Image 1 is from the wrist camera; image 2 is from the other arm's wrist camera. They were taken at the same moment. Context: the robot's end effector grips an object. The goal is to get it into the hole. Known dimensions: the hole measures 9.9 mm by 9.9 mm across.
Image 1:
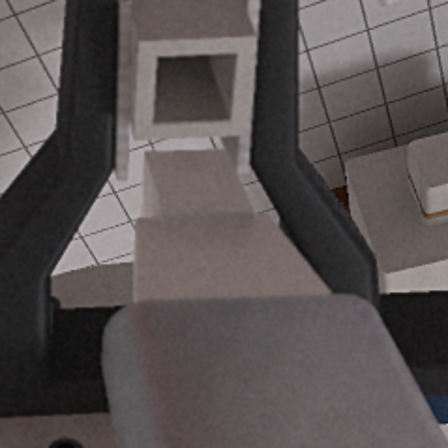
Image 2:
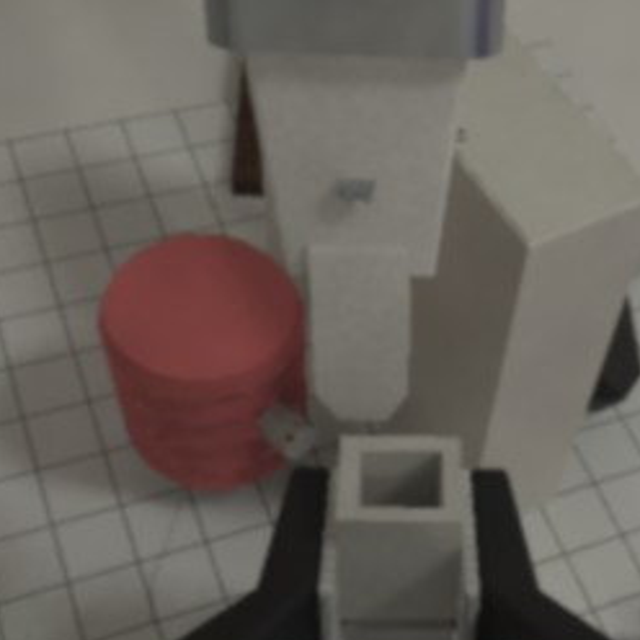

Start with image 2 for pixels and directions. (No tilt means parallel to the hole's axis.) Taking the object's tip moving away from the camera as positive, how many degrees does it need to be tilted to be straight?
9°

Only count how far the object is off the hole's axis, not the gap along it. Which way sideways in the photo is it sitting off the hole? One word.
left

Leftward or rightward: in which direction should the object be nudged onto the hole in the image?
Rightward

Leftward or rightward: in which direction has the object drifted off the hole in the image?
Leftward

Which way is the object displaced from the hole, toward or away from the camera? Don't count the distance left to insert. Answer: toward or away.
toward

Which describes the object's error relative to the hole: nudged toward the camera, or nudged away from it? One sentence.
It's nudged toward the camera.

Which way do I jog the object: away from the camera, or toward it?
away
